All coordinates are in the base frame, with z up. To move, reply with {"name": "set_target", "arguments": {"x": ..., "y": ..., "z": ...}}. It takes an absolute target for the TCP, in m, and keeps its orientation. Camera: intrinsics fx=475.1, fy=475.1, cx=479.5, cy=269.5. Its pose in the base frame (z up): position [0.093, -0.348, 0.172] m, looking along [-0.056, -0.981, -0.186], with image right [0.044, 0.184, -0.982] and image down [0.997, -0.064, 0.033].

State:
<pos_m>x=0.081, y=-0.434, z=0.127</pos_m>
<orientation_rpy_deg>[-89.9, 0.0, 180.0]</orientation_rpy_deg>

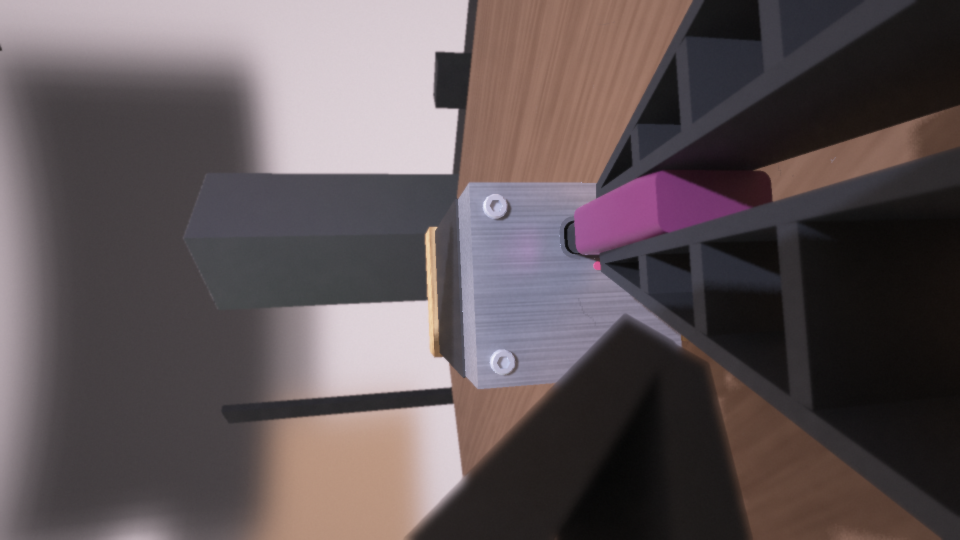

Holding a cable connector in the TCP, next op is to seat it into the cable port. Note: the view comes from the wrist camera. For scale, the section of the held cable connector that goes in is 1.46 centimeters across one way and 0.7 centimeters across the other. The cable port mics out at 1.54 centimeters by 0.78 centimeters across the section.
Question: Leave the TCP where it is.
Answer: {"name": "set_target", "arguments": {"x": 0.081, "y": -0.434, "z": 0.127}}
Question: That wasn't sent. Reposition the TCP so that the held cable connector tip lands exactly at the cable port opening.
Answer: {"name": "set_target", "arguments": {"x": 0.081, "y": -0.435, "z": 0.127}}
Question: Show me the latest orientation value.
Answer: [-89.9, 0.0, 180.0]
